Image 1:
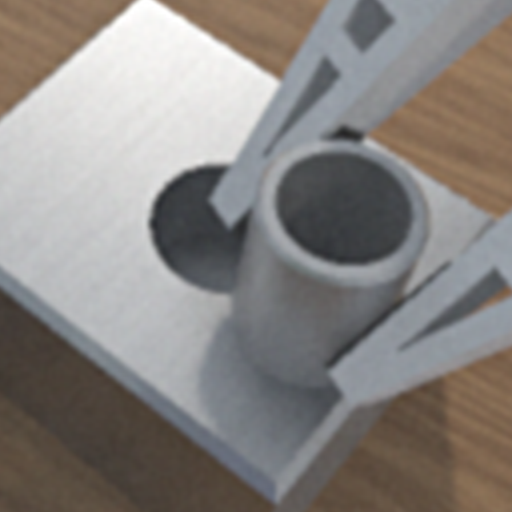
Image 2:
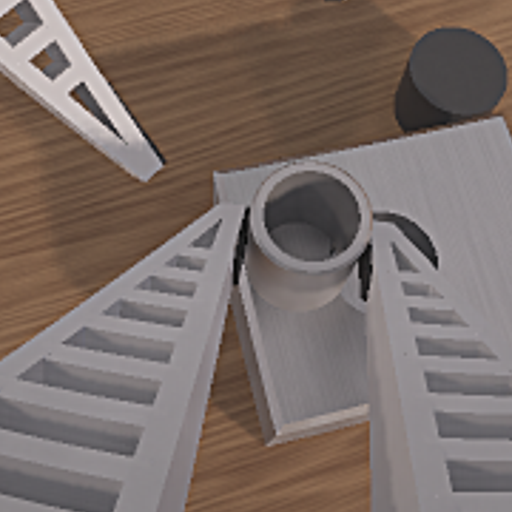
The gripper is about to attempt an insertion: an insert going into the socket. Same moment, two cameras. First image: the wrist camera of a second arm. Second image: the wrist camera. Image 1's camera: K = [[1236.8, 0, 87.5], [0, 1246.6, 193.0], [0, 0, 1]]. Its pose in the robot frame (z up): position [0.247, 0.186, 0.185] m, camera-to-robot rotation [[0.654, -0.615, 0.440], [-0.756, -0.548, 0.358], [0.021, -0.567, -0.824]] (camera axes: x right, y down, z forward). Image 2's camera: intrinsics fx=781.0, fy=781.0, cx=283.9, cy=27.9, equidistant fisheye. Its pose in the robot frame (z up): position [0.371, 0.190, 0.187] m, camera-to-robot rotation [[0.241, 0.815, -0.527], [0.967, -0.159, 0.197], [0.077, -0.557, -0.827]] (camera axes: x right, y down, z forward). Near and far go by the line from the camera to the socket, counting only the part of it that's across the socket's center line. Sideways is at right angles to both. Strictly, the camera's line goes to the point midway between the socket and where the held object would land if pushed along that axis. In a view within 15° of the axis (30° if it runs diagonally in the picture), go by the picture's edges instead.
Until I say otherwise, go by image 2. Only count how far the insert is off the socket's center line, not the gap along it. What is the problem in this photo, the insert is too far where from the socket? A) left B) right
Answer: A
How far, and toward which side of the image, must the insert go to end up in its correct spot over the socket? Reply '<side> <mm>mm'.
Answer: right 16mm
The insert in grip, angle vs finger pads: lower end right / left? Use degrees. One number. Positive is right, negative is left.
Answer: -2.1
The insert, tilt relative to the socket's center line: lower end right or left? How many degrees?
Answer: 0.0°
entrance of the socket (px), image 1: (227, 226)
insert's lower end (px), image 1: (306, 316)
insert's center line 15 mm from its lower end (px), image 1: (326, 258)
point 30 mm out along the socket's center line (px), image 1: (254, 91)
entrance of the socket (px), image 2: (384, 263)
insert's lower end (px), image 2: (297, 261)
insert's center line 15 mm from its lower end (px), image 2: (305, 237)
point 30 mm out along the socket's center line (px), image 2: (419, 211)
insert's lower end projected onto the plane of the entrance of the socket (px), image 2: (297, 261)
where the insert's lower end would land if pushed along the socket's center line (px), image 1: (306, 317)
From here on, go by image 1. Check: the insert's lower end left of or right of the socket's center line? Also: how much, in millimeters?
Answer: 14 mm right
